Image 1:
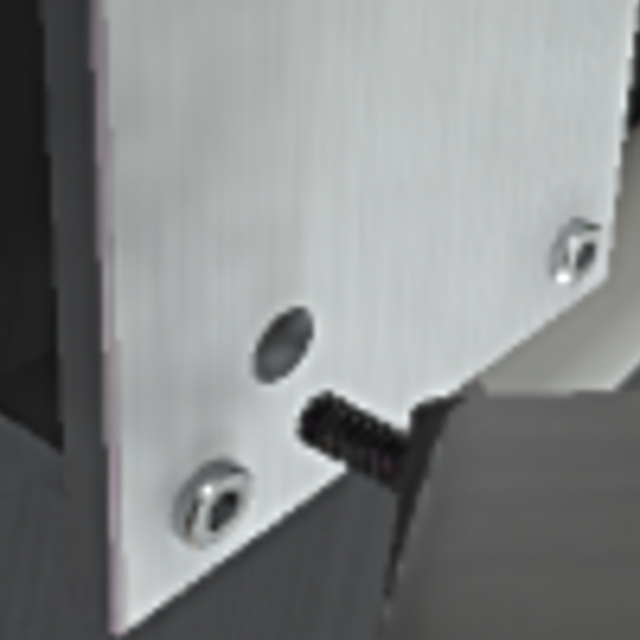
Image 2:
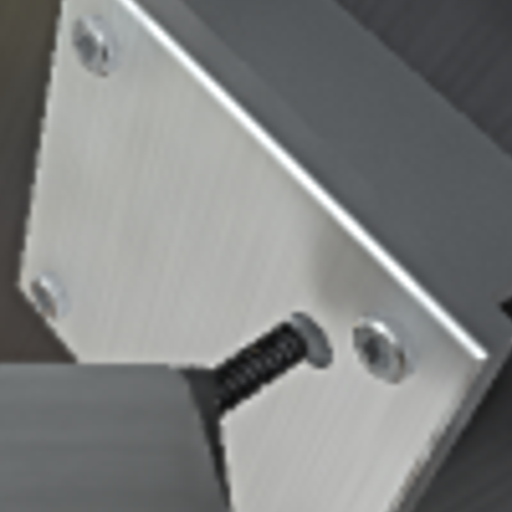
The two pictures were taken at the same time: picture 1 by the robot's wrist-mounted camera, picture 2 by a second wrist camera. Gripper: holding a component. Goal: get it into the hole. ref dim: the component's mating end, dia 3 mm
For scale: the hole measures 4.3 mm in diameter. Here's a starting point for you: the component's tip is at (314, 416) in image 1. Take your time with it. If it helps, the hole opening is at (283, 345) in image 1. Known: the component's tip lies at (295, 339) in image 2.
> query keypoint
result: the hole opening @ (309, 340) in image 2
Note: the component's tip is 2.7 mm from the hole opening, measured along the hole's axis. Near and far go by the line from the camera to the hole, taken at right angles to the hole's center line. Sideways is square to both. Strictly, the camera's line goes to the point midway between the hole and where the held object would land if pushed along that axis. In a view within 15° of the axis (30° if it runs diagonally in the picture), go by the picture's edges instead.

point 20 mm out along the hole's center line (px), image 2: (73, 492)
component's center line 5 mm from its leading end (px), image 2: (238, 378)
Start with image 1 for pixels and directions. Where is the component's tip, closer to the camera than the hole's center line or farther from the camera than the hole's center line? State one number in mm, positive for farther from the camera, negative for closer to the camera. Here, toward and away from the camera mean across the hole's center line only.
1.9
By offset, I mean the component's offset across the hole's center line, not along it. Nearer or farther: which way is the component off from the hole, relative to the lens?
Farther
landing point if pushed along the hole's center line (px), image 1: (276, 394)
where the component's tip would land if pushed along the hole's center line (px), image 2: (324, 320)
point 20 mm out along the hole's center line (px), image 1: (591, 519)
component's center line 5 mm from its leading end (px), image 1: (386, 454)
